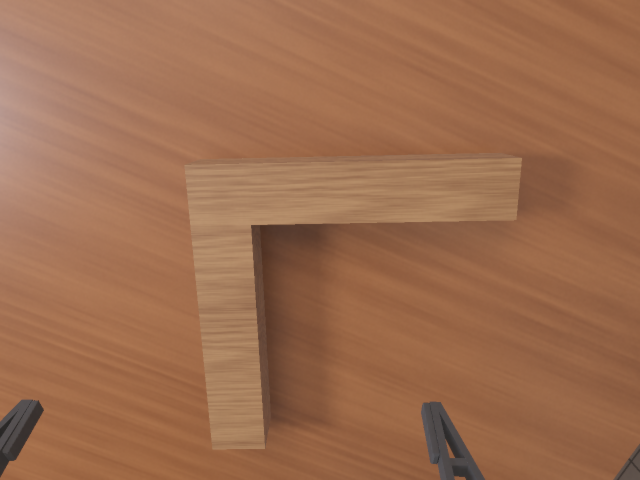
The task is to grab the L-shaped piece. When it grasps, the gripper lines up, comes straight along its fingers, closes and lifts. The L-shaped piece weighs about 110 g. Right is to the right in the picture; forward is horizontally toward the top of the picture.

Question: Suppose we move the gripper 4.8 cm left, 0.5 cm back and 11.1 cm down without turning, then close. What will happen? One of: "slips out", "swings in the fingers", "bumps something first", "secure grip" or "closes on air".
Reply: secure grip
